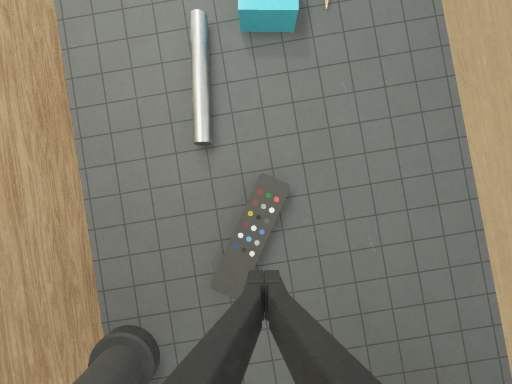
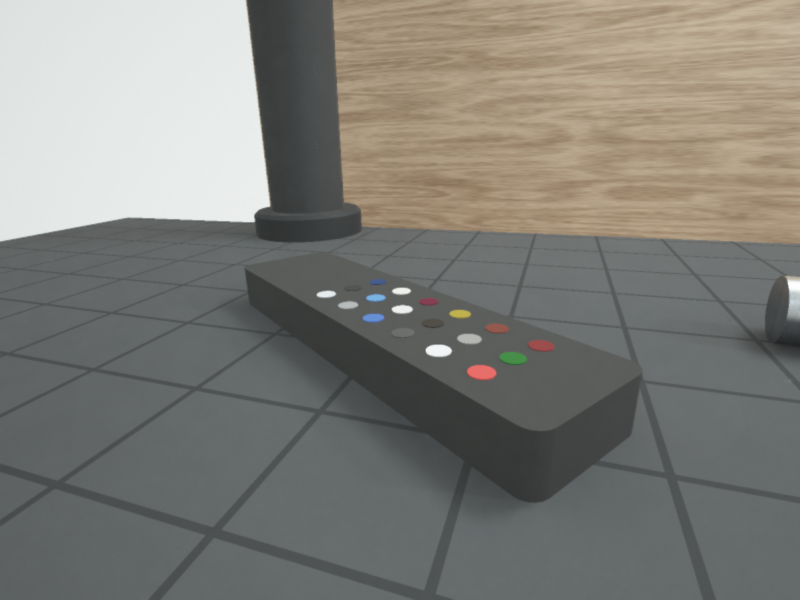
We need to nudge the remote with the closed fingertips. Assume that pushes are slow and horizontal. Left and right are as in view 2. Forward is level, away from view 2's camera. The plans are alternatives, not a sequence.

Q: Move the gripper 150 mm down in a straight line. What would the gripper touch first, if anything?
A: Nothing

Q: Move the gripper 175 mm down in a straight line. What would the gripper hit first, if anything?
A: The remote

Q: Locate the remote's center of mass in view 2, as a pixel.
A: (382, 323)
